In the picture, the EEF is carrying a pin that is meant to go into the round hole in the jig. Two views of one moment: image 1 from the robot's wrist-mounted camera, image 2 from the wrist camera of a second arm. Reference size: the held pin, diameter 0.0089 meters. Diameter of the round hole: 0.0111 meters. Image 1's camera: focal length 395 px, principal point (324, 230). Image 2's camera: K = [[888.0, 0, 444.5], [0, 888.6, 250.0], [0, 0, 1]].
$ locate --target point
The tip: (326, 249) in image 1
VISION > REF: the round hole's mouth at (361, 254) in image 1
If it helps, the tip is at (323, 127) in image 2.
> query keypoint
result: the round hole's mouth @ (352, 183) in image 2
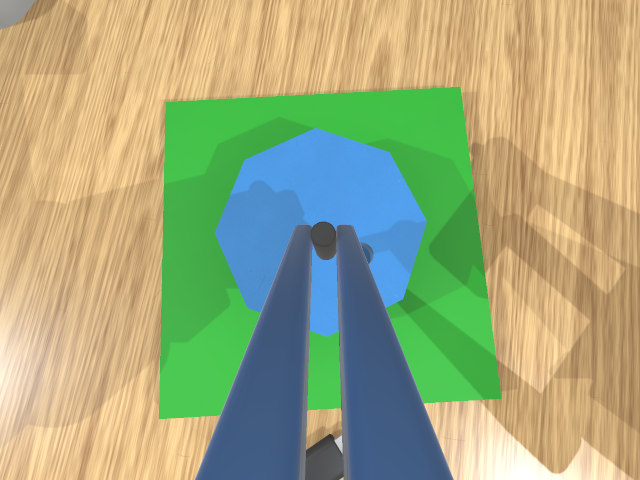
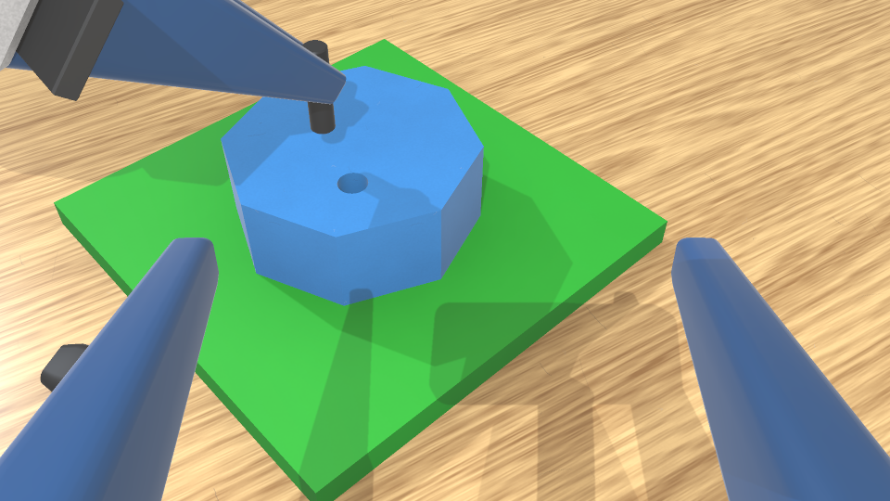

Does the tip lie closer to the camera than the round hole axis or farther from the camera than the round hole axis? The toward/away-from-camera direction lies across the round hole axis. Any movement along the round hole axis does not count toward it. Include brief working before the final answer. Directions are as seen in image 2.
Tip at (323, 127), round hole at (352, 183)
Gap along the axis ≈ 15.1 mm
Pushed straight in, it lands at (327, 159)
Its miss has a component of 25.6 px farther from the camera
Scale that way ≈ 1.82 px/mm
Offset = 25.6 / 1.82 = 14.1 mm
=> farther

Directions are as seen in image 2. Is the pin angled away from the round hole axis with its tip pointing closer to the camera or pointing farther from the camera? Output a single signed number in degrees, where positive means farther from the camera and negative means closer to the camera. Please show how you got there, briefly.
If it were straight, the pin would be seen about 52° from end-on
It's seen about 54° from end-on
Its tail end leans 54 - 52 = 2° farther from the camera, so its tip points closer to the camera
=> -2

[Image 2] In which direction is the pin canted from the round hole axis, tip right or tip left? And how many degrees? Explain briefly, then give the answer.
Tip at (323, 127)
30 mm back along its center line: (315, 53)
If it were straight, that would be at (314, 56)
The difference has a component of 0.7 px right
At about 3.04 px/mm, that's 0.7 / 3.04 = 0.2 mm
Its tail end leans asin(0.2 / 30) = 0° that way
=> 0°

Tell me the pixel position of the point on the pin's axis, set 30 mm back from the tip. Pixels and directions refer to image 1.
(323, 235)

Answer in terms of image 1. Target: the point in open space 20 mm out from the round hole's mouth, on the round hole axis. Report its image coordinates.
(365, 248)

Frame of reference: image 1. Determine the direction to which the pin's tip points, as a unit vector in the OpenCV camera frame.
[0.04, 0.22, 0.98]

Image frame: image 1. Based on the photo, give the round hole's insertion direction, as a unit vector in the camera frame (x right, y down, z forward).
[0.00, 0.19, 0.98]

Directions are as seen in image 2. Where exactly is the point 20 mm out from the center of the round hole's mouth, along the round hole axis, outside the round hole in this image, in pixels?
(348, 139)

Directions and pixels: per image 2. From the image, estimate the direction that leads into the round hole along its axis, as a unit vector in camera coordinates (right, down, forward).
[0.00, 0.69, 0.73]

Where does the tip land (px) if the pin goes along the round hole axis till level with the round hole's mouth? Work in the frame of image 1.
(325, 254)

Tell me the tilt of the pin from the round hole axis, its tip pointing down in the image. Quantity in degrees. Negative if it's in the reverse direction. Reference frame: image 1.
2
